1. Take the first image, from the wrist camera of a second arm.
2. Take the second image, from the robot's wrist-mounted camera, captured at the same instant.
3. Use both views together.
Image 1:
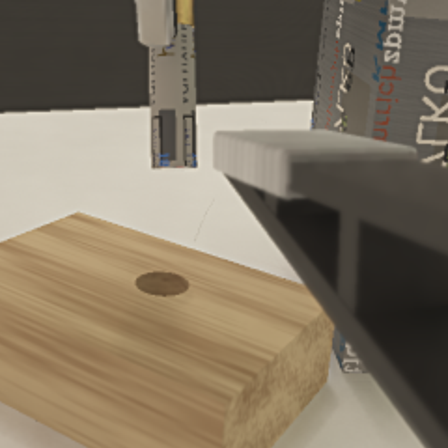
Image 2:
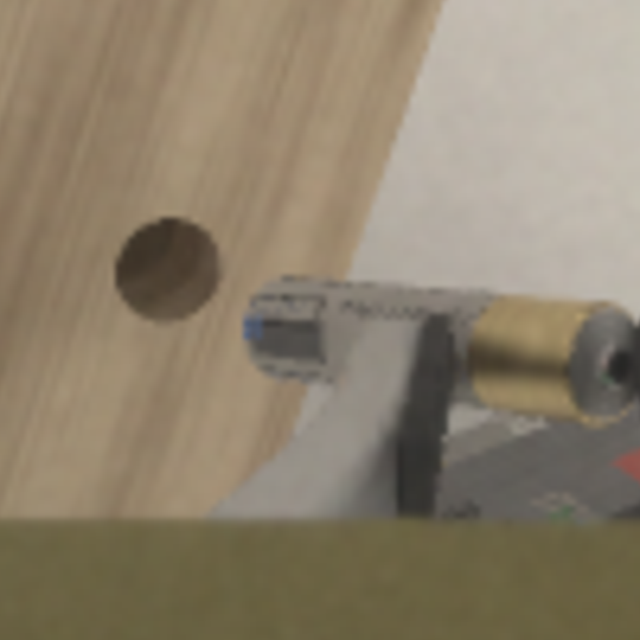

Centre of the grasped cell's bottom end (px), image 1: (174, 169)
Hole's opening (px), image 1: (162, 283)
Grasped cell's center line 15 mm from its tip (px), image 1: (172, 103)
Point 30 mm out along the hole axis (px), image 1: (171, 155)
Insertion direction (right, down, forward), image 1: [-0.08, 0.98, 0.19]
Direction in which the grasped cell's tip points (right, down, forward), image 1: [0.03, 0.99, -0.17]
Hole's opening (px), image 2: (168, 270)
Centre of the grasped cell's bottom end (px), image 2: (283, 327)
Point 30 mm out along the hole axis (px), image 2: (250, 349)
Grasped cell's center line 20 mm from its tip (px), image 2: (414, 342)
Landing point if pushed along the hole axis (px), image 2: (211, 264)
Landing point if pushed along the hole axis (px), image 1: (166, 274)
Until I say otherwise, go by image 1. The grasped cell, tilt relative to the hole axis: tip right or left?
Right
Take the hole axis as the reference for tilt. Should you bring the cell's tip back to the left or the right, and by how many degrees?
The left, 5°
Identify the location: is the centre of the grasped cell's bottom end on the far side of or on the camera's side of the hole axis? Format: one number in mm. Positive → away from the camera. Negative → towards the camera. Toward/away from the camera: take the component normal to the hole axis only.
4.9
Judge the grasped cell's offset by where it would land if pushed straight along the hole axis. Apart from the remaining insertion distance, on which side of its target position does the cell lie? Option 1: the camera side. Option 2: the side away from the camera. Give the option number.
2
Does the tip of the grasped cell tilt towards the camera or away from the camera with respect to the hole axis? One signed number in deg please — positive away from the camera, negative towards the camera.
-21
